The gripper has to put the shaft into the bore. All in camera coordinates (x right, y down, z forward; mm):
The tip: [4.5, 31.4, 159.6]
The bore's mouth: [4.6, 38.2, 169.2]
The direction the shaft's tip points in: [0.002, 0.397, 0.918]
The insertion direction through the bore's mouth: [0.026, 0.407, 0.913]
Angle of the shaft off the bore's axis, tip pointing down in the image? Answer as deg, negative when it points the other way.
-1

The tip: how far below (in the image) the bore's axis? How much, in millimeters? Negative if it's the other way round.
-2

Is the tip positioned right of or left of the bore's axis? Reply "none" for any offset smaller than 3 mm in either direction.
none

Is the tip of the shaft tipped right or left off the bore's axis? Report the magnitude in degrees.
Left, 1°
